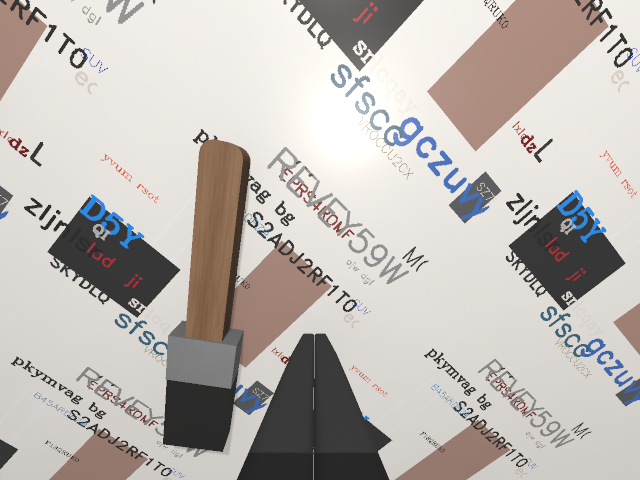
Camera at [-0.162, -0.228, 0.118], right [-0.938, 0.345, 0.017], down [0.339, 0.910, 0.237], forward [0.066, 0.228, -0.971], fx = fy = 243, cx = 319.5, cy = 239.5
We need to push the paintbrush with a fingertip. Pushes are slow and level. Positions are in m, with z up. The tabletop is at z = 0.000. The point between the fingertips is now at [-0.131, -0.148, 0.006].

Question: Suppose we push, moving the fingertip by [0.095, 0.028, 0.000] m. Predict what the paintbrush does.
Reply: It slides, and turns clockwise by about 20° (seen from above).
